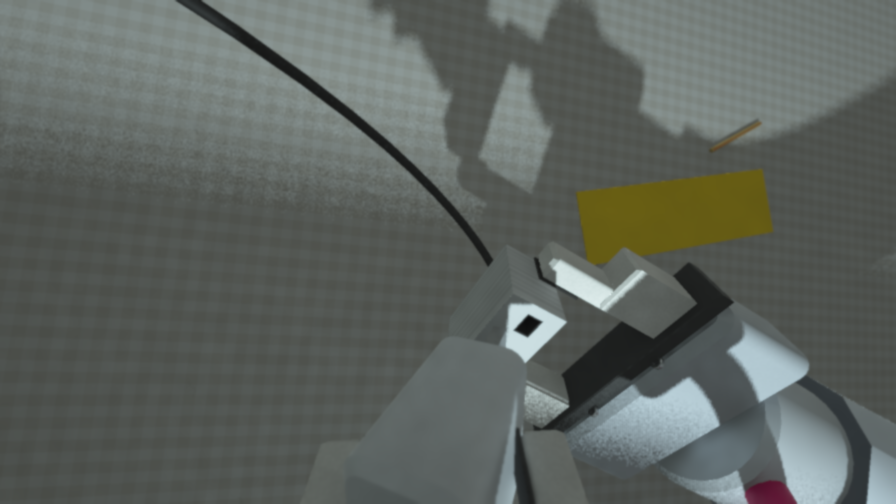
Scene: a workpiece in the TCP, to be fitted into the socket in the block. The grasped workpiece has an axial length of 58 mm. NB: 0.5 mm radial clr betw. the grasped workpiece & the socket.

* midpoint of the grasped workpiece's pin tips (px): (498, 367)
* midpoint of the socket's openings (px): (507, 347)
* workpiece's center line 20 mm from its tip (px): (478, 412)
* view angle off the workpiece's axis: 38°
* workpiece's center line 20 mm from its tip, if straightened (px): (502, 429)
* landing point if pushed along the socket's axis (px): (497, 348)

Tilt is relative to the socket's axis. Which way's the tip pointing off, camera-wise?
Away from the camera.

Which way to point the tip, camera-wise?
Toward the camera.

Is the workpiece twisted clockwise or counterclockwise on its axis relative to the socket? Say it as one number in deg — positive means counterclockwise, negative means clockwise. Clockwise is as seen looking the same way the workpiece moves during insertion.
33

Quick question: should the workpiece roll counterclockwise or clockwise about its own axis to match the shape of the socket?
clockwise

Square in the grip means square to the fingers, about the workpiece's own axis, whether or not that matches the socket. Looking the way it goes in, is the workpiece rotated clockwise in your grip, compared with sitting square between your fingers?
Yes

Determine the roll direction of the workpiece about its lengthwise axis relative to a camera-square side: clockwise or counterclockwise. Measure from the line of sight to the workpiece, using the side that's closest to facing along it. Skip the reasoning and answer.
counterclockwise

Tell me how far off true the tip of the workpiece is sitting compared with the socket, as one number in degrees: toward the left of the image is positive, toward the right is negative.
-17°

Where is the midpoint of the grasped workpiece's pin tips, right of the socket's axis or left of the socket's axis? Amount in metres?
left, 0.0033 m

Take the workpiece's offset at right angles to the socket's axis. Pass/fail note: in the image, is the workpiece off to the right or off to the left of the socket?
Off to the left
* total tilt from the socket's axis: 22°
